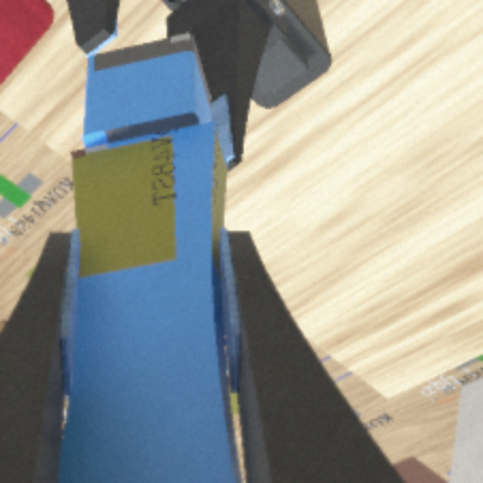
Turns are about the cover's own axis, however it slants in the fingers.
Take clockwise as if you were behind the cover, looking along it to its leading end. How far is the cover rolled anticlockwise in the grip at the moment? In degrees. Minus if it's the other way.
14

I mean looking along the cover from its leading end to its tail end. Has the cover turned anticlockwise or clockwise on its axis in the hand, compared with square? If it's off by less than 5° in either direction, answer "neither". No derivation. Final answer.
clockwise

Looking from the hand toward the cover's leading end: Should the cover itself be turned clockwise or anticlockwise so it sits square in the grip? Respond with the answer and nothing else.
clockwise

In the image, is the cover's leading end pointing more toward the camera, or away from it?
away
